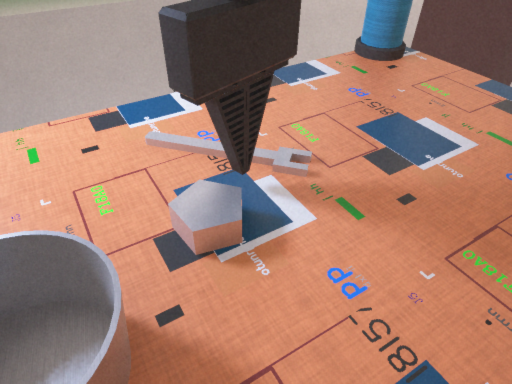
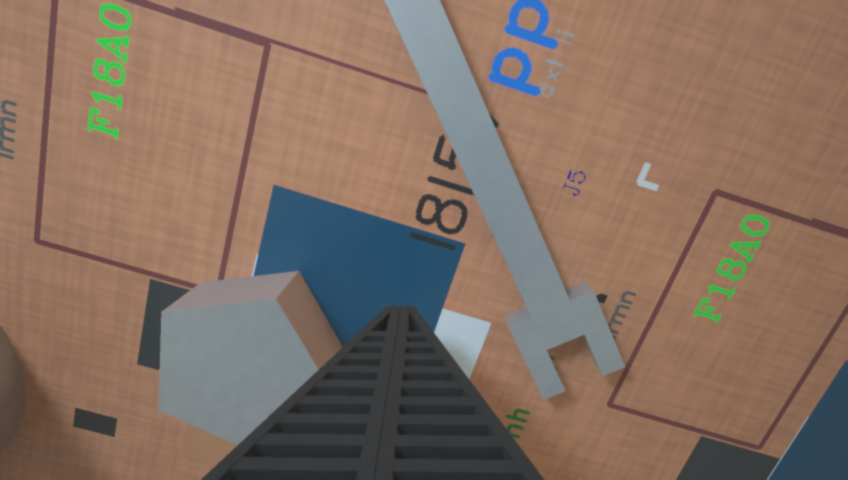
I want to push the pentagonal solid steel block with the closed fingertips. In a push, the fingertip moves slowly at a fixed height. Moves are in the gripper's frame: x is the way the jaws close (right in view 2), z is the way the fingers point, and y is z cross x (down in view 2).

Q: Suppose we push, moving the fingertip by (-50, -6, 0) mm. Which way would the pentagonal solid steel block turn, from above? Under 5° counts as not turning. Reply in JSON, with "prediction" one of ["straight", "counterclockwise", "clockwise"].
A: {"prediction": "counterclockwise"}

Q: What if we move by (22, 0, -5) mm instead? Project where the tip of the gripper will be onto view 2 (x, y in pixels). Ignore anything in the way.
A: (460, 330)

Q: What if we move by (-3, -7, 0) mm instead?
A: (392, 305)

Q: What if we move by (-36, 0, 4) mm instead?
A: (306, 318)

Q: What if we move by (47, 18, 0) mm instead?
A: (524, 367)
